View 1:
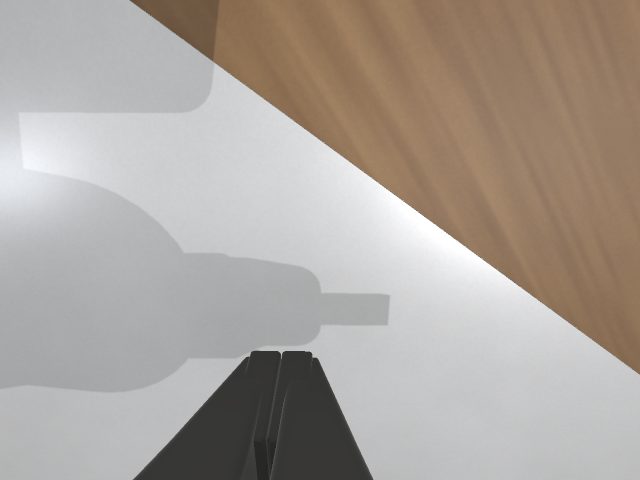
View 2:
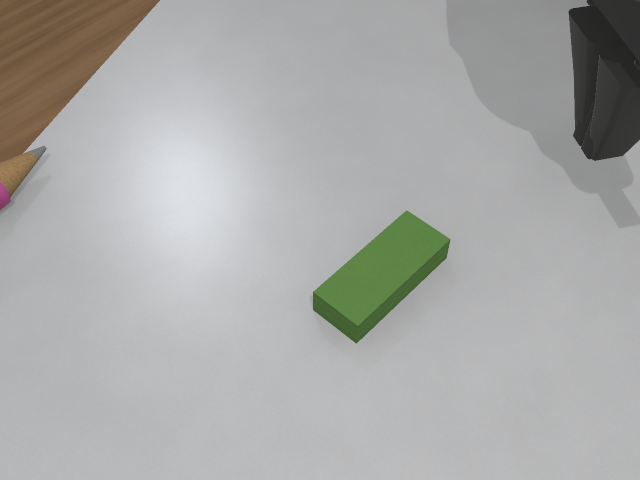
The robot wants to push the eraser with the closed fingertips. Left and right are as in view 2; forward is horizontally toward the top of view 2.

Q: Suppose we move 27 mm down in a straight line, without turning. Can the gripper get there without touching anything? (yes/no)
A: no
